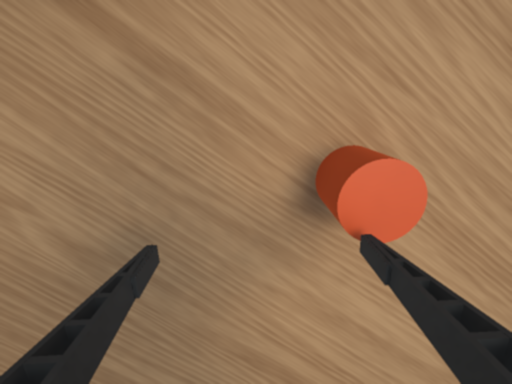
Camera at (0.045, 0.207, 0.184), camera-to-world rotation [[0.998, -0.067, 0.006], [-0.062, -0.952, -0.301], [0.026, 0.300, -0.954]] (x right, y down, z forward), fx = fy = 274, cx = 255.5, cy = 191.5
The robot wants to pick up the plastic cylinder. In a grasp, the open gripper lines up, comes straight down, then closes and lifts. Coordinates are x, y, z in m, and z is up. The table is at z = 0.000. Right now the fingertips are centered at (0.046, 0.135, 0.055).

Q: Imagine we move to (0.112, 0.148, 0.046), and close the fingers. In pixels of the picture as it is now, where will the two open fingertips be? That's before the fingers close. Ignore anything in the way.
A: (280, 216) and (472, 206)

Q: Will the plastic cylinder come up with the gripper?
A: Yes.
